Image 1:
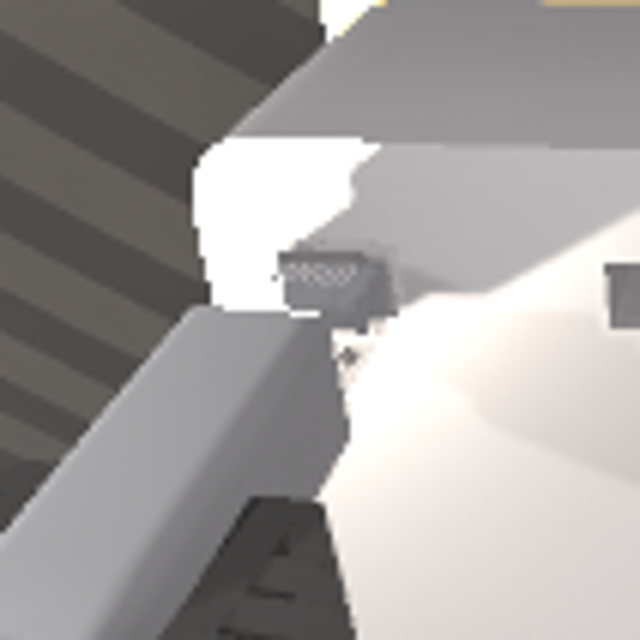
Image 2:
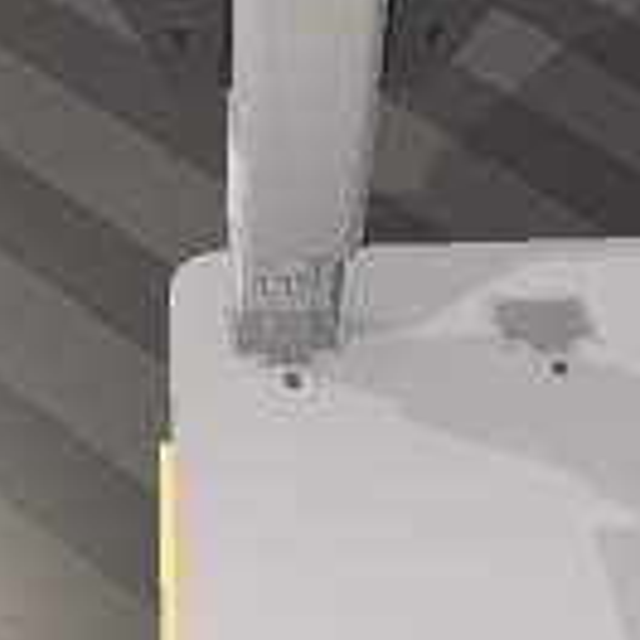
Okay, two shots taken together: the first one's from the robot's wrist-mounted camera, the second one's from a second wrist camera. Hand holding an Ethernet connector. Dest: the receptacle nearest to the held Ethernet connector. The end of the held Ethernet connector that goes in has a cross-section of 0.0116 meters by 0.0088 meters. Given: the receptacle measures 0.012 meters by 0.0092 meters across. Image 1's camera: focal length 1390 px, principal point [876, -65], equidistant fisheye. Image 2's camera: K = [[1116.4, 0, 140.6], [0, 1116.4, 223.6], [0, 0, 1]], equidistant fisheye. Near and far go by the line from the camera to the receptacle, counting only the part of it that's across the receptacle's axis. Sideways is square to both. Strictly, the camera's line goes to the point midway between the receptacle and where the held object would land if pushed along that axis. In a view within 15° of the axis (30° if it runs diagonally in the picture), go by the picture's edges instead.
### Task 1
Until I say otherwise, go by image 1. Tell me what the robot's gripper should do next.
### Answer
It's lined up and straight, so guide it straight in.
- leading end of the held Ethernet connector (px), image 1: [327, 293]
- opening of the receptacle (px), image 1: [335, 282]
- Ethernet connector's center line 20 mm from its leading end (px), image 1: [247, 406]
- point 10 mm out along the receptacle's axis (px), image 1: [298, 334]
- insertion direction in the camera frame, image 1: [0.00, -0.26, 0.97]
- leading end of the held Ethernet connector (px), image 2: [286, 317]
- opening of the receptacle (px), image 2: [285, 330]
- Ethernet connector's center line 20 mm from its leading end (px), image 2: [294, 187]
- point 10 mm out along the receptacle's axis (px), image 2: [289, 269]
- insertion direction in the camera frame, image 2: [0.04, 0.76, 0.64]
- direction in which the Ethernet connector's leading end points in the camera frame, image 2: [0.04, 0.76, 0.64]
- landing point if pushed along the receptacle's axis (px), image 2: [285, 330]
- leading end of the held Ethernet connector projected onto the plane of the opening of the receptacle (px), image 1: [335, 282]
